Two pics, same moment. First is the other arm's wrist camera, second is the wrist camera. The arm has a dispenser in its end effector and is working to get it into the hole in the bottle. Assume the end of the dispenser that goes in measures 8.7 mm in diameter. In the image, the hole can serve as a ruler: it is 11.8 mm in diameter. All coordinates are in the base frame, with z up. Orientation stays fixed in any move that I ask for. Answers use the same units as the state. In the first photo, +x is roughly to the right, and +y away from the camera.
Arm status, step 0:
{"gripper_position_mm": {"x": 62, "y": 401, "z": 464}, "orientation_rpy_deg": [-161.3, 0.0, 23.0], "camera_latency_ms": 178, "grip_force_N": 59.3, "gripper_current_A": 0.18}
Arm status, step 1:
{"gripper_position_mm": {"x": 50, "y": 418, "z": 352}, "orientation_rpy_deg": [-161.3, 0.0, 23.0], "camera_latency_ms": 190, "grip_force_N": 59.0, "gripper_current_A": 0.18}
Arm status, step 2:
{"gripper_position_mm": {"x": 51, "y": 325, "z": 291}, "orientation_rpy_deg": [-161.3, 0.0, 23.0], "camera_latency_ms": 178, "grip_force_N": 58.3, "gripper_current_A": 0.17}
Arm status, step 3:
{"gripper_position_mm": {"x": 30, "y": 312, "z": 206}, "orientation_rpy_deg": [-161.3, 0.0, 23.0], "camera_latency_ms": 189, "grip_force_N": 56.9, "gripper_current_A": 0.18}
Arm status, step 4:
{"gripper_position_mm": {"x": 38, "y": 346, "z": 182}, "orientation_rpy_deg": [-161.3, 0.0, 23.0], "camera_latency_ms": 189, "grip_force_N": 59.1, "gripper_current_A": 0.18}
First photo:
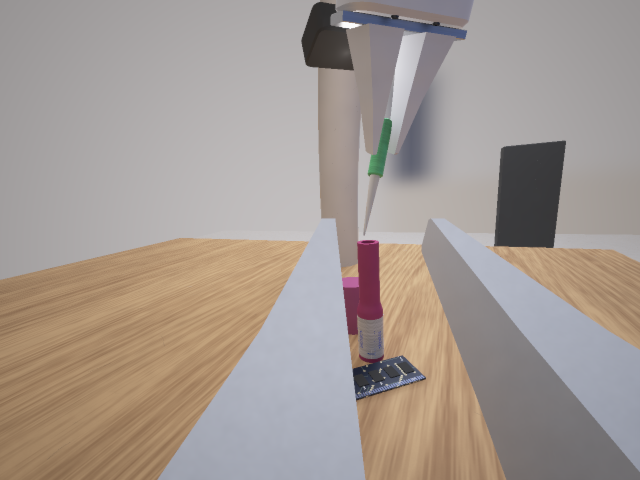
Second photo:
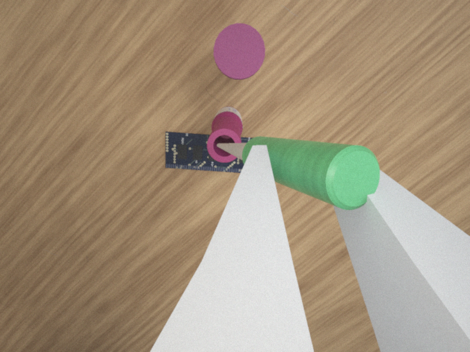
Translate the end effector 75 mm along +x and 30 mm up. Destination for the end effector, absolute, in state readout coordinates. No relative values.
{"x": 113, "y": 346, "z": 212}

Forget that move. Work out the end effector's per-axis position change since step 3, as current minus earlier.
{"x": 8, "y": 34, "z": -24}
